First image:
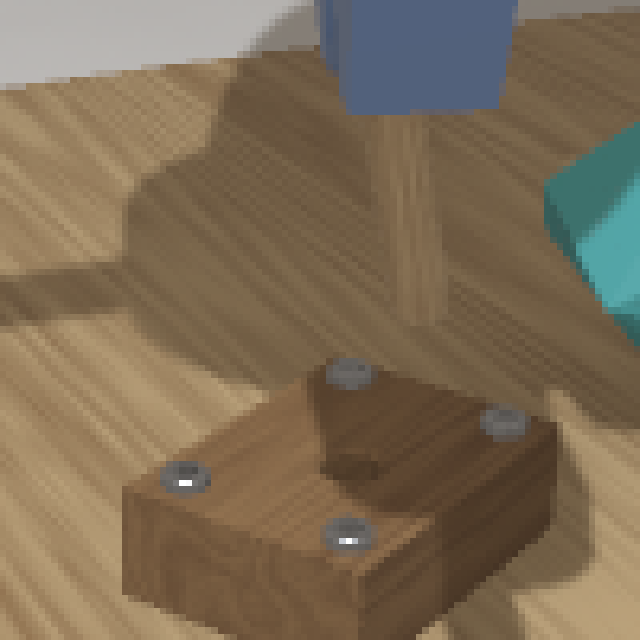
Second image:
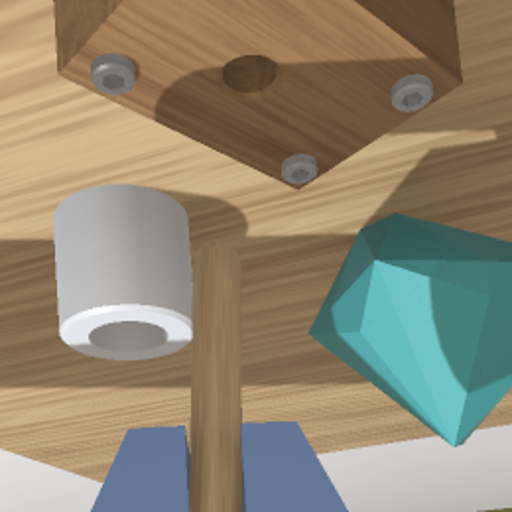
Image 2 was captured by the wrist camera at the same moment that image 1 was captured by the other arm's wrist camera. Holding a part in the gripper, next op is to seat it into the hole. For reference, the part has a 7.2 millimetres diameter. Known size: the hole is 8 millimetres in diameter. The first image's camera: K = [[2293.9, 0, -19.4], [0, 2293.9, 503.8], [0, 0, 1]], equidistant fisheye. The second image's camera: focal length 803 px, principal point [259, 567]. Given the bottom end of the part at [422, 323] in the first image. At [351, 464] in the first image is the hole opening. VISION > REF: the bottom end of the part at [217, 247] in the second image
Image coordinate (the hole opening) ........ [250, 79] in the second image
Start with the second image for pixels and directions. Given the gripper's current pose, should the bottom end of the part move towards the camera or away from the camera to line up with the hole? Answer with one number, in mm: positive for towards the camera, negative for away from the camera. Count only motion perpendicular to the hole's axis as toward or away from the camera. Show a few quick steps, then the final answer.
The second image: tip at [217, 247], hole at [250, 79]
The first image: tip at [422, 323], hole at [351, 464]
Let g be the gap along the axis, d the offset away from the second image's camera, and s the offset to the right in the second image
s ≈ -6.8 mm
In the second image it looks 21.0 mm out along the axis: 0.8 g + 0.6 d + 0.02 s = 21.0
In the first image it looks 7.5 mm across the axis (right is positive): 0.97 d - 0.22 s = 7.5
Solving: g = 21.8 mm, d = 6.2 mm
Answer: 6.2

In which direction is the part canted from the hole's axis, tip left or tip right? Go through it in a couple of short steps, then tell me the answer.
Tip at [217, 247]
30 mm back along its center line: [216, 429]
If it were straight, that would be at [232, 442]
The difference has a component of 13.5 px left
At about 7.0 px/mm, that's 13.5 / 7.0 = 1.9 mm
Its tail end leans asin(1.9 / 30) = 4° that way, so its tip points right
Answer: Right

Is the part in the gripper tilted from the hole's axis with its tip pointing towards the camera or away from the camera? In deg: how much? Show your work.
If it were straight, the part would be seen about 62° from end-on
It's seen about 52° from end-on
Its tail end leans 62 - 52 = 10° towards the camera, so its tip points away from the camera
Answer: 10° away
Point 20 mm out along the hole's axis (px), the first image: [358, 316]
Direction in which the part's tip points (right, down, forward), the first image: [0.21, 0.82, 0.53]
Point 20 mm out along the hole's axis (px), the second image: [261, 209]
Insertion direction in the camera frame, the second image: [-0.08, -0.99, 0.10]
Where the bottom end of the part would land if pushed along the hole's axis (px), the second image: [206, 111]
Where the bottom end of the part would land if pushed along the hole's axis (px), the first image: [411, 487]
